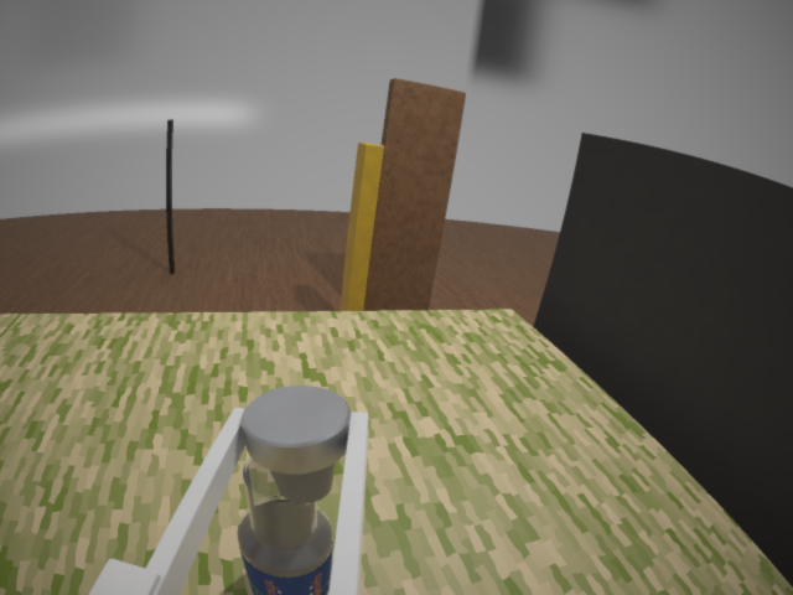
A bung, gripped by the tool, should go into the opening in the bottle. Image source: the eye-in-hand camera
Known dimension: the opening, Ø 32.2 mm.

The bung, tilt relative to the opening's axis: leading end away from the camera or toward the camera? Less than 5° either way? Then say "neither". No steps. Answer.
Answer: toward
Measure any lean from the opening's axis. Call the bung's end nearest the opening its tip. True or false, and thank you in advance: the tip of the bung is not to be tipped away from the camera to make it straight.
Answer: False
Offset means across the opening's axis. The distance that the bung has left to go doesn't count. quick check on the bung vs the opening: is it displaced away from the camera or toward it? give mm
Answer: toward the camera, 9 mm
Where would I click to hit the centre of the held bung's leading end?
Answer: (305, 484)
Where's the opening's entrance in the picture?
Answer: (280, 472)
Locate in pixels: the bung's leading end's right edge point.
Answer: (332, 482)
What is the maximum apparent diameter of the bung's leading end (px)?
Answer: 54
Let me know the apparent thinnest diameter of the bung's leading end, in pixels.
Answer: 36
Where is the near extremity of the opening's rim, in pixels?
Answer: (280, 499)
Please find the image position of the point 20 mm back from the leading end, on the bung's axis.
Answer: (300, 450)
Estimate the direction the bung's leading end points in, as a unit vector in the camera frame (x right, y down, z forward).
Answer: [0.00, 0.95, 0.32]
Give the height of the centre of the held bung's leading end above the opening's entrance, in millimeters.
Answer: 2
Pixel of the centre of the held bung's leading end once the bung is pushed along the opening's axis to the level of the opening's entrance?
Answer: (305, 487)
